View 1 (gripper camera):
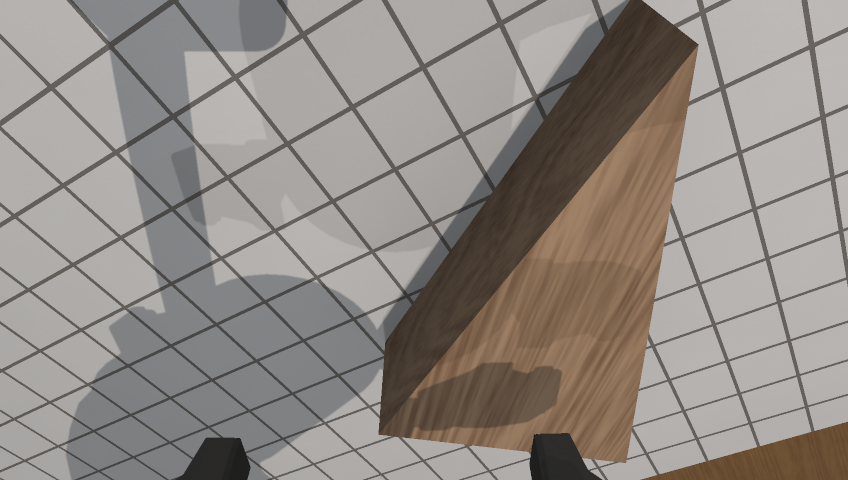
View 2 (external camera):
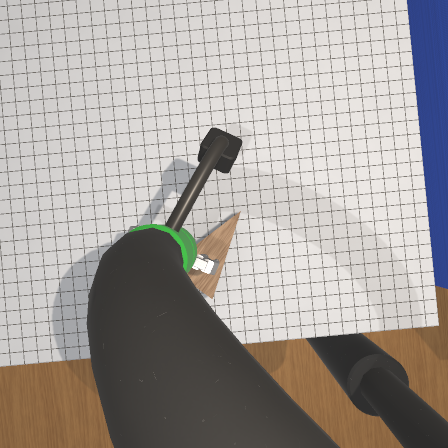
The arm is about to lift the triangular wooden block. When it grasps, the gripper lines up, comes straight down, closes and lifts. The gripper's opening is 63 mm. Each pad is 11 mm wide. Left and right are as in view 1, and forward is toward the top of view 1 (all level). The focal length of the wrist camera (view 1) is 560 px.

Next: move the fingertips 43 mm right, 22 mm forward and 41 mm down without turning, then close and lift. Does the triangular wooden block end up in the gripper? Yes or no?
Yes

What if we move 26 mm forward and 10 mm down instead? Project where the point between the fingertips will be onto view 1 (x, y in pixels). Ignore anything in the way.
(386, 334)

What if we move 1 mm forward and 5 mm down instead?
(389, 427)

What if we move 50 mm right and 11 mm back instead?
(606, 479)

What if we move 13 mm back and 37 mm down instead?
(396, 363)

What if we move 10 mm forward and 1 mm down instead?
(386, 421)
